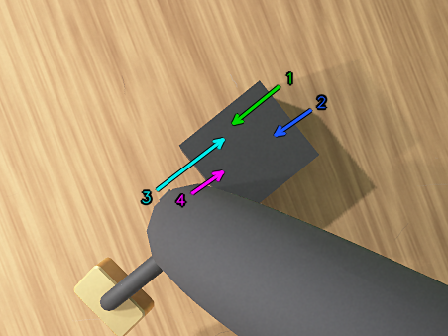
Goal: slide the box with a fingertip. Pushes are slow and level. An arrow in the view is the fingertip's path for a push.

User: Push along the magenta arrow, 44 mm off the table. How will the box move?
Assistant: It slides along with almost no turn.
